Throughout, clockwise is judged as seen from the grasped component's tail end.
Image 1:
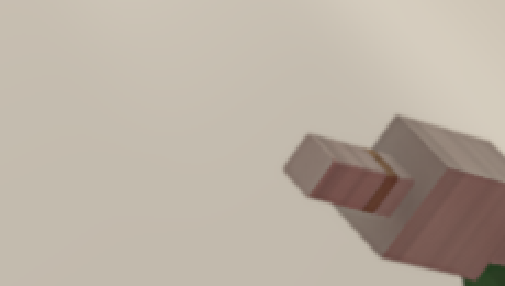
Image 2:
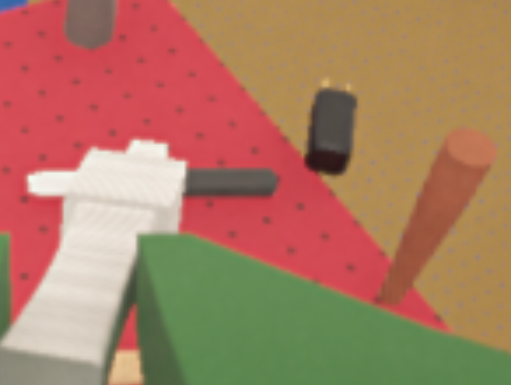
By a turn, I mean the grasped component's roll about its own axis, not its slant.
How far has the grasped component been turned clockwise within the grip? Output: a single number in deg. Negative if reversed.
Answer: 4
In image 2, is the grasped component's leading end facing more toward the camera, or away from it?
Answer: Away
